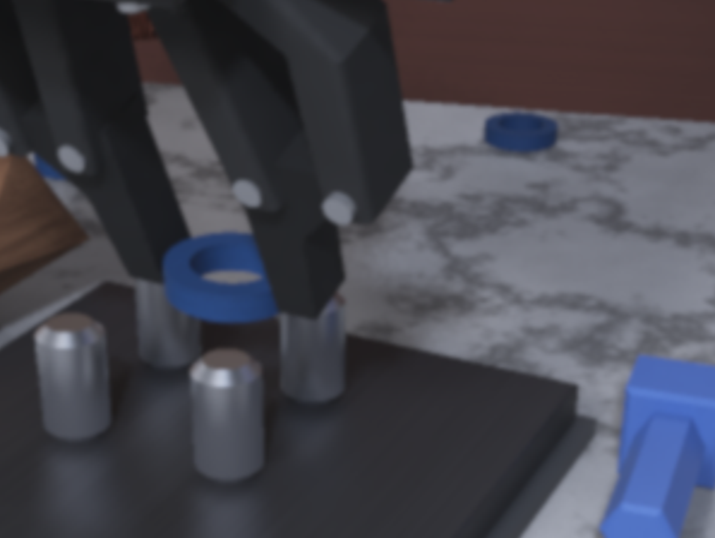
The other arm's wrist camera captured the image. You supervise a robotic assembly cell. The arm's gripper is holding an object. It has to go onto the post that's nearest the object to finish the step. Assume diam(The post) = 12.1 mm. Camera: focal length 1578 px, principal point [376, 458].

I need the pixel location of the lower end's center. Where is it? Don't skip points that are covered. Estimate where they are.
[232, 290]
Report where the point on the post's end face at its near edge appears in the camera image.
[225, 370]
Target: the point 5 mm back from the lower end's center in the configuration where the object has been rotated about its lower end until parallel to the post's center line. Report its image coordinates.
[231, 261]
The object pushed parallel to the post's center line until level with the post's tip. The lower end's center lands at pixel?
[234, 367]
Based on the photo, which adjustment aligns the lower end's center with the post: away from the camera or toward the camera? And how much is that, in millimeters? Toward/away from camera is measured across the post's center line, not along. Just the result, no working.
away, 3.0 mm
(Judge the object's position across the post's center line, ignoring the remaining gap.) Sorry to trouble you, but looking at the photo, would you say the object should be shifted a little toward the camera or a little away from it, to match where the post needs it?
away
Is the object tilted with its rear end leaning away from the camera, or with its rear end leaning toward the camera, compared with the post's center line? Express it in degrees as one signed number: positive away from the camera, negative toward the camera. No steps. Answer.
-4
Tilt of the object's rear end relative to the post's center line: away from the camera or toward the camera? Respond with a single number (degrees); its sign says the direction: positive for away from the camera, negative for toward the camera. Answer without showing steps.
-4
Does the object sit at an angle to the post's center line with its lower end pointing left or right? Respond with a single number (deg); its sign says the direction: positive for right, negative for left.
-2
